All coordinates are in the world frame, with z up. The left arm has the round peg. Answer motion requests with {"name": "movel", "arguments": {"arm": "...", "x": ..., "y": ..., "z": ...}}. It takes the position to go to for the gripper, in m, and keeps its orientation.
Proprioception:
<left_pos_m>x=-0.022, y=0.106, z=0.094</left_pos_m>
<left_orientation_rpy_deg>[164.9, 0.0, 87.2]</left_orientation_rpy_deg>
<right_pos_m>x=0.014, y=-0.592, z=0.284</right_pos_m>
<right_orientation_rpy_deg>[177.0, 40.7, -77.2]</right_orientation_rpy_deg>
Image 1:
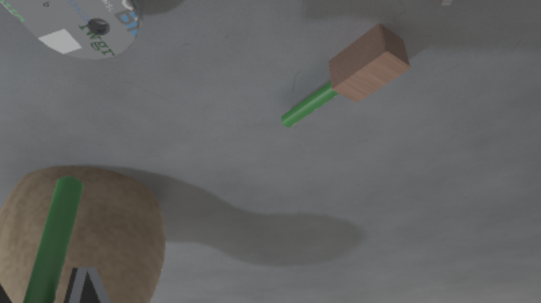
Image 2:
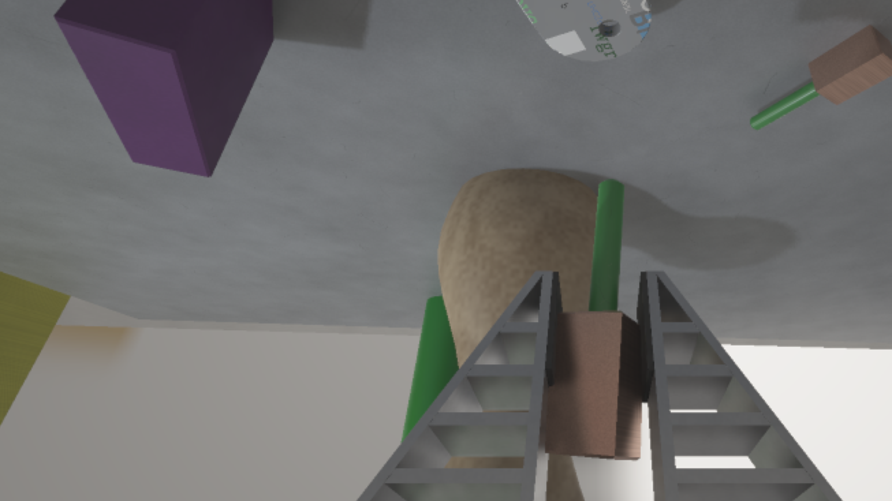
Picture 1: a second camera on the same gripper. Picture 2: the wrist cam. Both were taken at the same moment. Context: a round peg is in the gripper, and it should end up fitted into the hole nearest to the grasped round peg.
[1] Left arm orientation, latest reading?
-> [164.9, 0.0, 87.2]
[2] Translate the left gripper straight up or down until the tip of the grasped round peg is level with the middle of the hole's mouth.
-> {"name": "movel", "arguments": {"arm": "left", "x": -0.022, "y": 0.106, "z": 0.045}}
